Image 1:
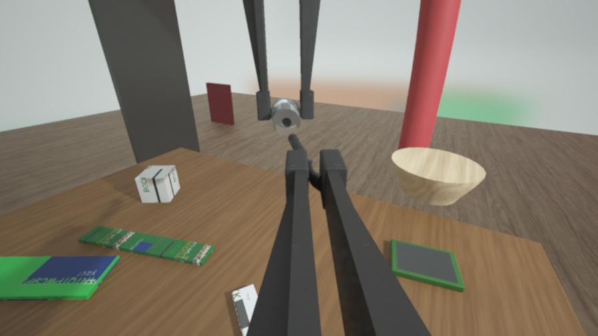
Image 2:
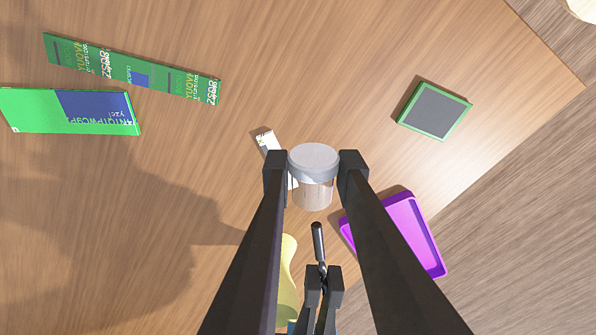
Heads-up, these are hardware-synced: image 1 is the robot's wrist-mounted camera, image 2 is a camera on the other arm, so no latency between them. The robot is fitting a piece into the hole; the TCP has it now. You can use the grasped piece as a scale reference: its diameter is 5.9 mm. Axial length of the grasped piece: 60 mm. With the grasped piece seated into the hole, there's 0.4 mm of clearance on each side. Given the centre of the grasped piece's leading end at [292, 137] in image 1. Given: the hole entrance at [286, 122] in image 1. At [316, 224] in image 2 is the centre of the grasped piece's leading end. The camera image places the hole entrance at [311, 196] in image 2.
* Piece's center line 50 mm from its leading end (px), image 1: [313, 174]
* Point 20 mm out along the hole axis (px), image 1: [287, 134]
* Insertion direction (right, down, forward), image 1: [-0.07, -0.50, 0.87]
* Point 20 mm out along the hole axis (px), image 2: [310, 225]
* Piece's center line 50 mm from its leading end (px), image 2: [323, 282]
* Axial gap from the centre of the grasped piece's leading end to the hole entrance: 21.4 mm
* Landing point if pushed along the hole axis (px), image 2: [318, 194]
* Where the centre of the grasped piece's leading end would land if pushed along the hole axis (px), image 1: [291, 125]
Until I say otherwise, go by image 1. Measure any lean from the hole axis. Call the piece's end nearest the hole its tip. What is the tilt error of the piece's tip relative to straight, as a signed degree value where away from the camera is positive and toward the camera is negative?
+4°
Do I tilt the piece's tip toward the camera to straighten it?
Yes.
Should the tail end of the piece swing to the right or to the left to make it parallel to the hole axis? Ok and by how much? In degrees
Left, 8 degrees
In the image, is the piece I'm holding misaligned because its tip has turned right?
No
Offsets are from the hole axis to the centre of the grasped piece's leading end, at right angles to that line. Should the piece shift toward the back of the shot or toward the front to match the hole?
Toward the front
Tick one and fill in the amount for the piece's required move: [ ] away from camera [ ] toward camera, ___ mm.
Toward camera, 2.3 mm
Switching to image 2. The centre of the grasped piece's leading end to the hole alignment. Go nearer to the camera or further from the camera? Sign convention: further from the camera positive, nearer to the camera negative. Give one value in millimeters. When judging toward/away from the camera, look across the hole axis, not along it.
-2.3
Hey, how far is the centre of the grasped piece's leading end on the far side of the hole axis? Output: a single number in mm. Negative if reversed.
2.3
